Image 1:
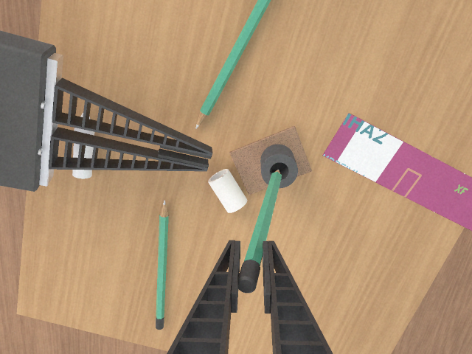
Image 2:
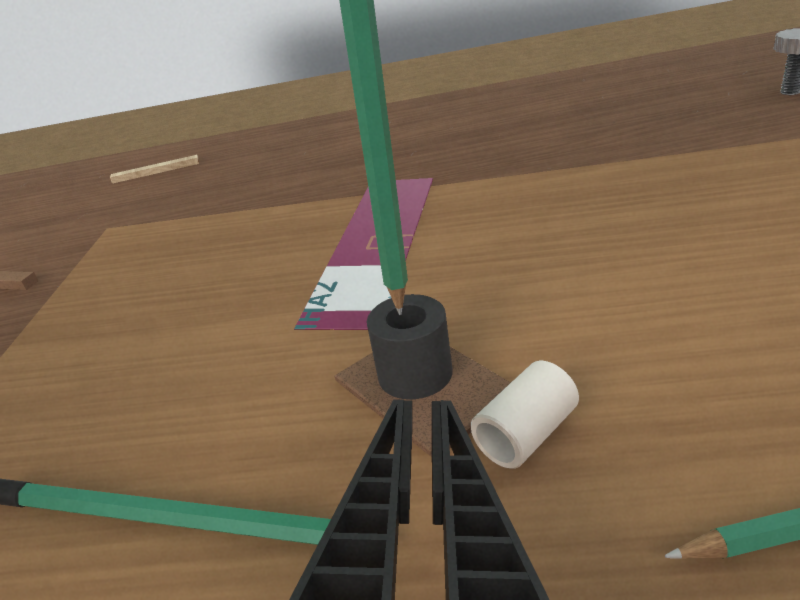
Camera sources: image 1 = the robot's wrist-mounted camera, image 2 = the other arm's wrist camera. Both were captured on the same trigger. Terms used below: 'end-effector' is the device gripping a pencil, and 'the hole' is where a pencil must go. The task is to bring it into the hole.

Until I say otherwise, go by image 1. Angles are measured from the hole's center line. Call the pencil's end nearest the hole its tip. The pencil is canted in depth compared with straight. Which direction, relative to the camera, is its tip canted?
Away from the camera
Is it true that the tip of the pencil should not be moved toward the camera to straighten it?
No
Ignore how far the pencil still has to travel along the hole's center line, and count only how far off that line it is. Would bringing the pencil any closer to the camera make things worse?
Yes
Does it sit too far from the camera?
No.
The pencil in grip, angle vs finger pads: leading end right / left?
Right
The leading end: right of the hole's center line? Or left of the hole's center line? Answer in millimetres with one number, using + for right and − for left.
-1
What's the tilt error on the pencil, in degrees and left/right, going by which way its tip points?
9° right
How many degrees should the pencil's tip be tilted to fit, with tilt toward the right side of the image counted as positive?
-9°
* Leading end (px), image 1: [278, 170]
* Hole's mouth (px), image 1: [279, 171]
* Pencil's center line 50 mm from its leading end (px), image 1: [271, 196]
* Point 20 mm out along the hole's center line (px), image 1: [281, 181]
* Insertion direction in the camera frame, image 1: [0.04, -0.36, 0.93]
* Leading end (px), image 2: [400, 314]
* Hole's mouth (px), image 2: [405, 315]
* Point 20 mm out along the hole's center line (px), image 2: [397, 267]
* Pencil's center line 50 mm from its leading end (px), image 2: [383, 192]
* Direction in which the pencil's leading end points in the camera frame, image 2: [0.11, 0.74, 0.66]
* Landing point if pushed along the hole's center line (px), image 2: [401, 319]
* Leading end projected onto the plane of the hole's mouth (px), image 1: [278, 169]
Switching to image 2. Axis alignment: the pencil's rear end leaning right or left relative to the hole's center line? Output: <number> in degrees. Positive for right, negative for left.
1
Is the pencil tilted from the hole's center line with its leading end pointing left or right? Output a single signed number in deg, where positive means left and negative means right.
1
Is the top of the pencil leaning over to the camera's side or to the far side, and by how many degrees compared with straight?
To the camera's side, 9 degrees.
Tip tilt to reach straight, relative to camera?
9° toward the camera.
